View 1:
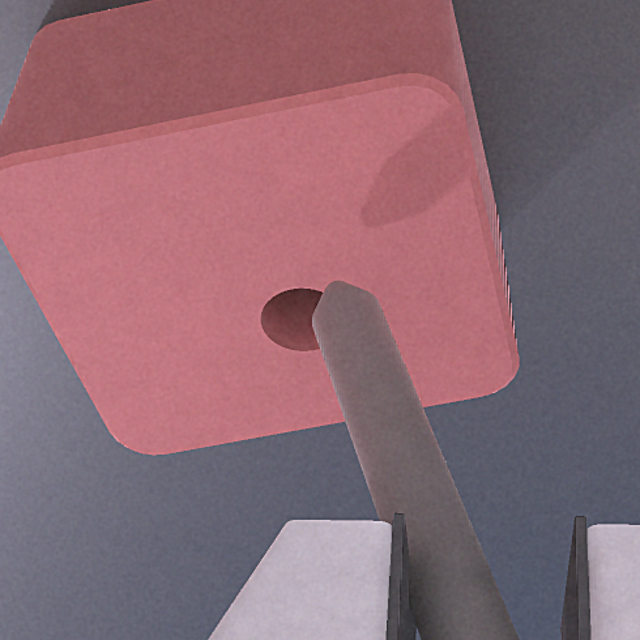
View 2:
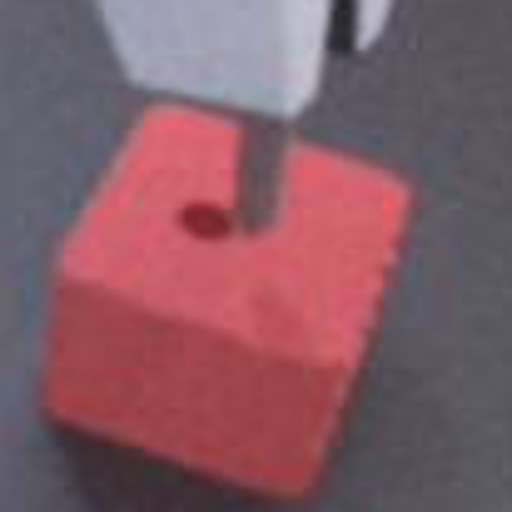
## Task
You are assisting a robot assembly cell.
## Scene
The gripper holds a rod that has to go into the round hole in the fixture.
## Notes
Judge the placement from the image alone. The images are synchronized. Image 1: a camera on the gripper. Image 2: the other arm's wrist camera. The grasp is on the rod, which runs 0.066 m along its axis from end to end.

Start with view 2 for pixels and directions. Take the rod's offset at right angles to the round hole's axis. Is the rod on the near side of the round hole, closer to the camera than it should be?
Yes
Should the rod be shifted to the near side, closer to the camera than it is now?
No
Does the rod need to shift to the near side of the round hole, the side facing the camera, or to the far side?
far
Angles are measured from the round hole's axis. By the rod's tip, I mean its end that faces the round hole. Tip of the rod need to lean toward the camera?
Yes
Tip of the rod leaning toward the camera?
No
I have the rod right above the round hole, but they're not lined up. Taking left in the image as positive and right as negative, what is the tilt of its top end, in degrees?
4.4°
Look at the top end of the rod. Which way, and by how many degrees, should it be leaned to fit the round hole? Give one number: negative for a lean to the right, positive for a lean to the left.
-4.4°
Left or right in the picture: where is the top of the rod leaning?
Left
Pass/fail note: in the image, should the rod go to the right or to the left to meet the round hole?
To the left
